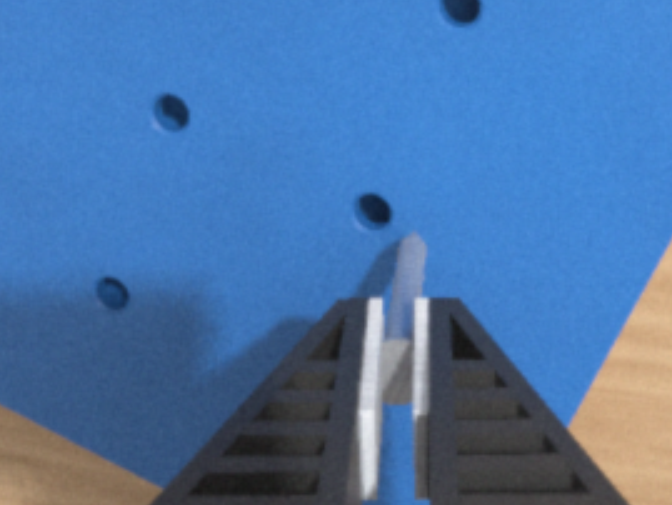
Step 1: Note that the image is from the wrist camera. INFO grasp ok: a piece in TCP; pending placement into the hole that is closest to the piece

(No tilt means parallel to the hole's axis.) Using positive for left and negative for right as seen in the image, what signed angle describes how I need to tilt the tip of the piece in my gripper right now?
-12°
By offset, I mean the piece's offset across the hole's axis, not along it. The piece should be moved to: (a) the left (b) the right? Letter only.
a
